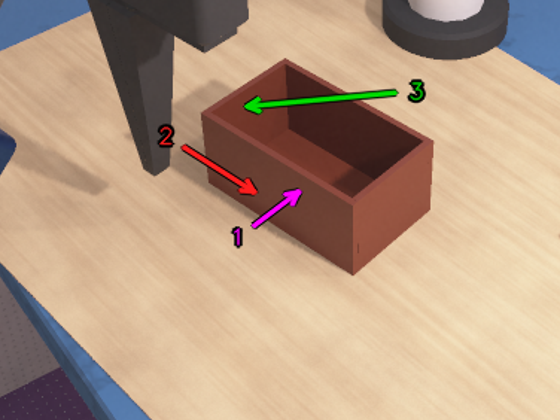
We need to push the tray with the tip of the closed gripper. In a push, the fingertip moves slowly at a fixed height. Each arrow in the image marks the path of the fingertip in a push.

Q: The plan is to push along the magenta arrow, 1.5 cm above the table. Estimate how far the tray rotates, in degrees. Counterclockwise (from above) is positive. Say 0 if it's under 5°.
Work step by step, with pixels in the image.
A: The push goes from (254, 225) to (298, 192).
In the image, it goes mostly right.
The center of mass is at (317, 169). Projected to the push's height, it's at (318, 177).
The push's line passes through the center of mass.
Pushing right, through the center of mass, slides it with almost no turn.
Answer: 0
